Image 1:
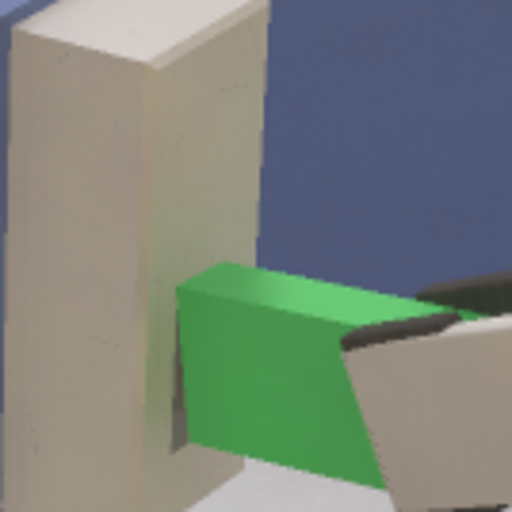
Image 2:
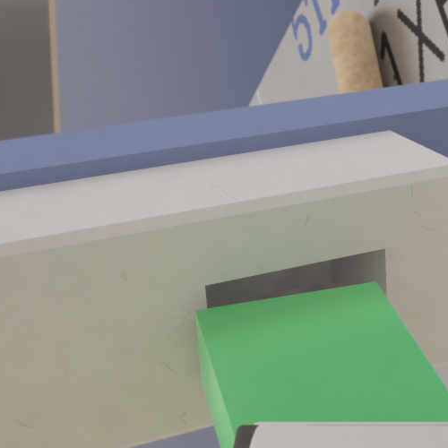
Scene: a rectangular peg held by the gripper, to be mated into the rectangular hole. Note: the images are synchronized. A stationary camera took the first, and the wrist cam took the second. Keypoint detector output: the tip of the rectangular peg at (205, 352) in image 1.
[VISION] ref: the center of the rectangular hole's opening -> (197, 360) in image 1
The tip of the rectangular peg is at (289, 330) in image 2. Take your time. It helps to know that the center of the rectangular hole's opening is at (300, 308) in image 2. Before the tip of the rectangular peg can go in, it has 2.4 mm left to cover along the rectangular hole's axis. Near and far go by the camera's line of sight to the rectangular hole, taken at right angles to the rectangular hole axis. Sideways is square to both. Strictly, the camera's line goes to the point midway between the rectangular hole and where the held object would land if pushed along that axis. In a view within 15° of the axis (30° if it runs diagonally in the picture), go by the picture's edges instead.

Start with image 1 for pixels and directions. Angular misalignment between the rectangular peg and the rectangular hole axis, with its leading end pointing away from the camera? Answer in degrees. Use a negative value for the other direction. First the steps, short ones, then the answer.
If it were straight, the rectangular peg would be seen about 63° from end-on
It's seen about 53° from end-on
Its back end leans 63 - 53 = 10° closer to the camera, so its leading end points farther from the camera
So: 10
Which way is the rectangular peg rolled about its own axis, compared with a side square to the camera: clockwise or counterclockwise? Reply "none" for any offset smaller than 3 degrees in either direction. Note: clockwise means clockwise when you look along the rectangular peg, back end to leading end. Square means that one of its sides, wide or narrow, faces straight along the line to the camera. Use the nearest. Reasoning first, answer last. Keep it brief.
Across its leading end, its midline runs from (199, 273) to (212, 429)
Square to the camera, that would run from (226, 269) to (185, 434)
So it's rolled about 29° counterclockwise
So: Counterclockwise
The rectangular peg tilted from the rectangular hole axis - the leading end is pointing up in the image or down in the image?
Down
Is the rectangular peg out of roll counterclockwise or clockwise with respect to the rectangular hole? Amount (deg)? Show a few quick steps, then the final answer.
Across its leading end, its midline runs from (199, 273) to (212, 429)
Matched to the rectangular hole, that would run from (199, 273) to (211, 429)
So it's rolled about 1° counterclockwise
So: Counterclockwise, 1 degree
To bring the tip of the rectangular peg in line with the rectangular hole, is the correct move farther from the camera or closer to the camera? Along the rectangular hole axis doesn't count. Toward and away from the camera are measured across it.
Farther
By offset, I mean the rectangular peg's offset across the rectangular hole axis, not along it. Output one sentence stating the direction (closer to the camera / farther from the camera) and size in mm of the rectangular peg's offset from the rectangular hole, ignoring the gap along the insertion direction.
The rectangular peg is 2.8 mm closer to the camera.
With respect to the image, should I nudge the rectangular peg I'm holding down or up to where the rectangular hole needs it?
down
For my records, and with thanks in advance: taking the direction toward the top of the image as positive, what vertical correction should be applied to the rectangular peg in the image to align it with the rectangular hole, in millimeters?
-1.5 mm
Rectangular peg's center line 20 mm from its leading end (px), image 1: (321, 378)
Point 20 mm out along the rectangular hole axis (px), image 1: (321, 399)
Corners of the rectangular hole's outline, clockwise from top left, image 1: (177, 295), (223, 264), (216, 424), (170, 456)
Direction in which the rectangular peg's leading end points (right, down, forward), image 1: [-0.65, -0.22, 0.73]
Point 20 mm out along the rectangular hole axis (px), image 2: (365, 371)
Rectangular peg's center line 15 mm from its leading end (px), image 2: (319, 395)
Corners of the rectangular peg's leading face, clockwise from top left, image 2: (195, 310), (375, 281), (376, 348), (201, 379)
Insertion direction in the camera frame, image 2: [-0.41, -0.25, 0.87]
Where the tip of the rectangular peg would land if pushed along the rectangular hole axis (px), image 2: (282, 323)
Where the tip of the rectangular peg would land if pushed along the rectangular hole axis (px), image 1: (191, 347)
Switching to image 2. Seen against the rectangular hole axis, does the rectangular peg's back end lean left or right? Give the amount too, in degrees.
Left, 10 degrees
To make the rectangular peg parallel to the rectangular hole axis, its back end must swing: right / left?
Right
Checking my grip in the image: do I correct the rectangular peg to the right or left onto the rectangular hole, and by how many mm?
Right, 3.1 mm
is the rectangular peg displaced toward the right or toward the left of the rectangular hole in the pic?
toward the left
